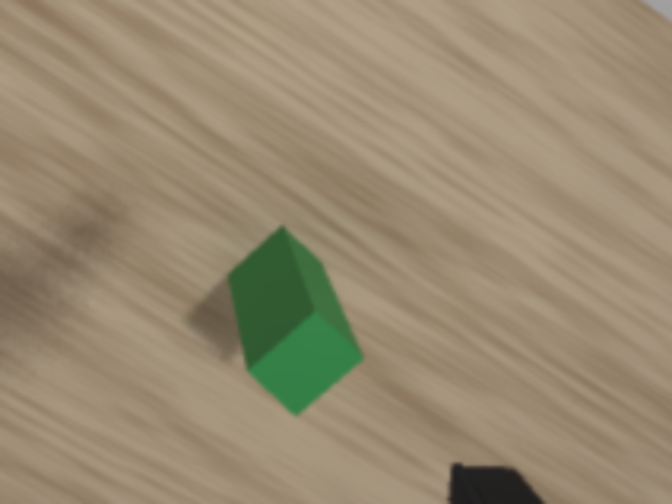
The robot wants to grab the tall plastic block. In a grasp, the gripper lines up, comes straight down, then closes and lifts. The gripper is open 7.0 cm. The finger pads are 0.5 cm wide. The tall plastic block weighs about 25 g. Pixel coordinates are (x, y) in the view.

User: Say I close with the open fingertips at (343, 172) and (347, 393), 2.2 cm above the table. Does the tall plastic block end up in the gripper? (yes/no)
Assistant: no
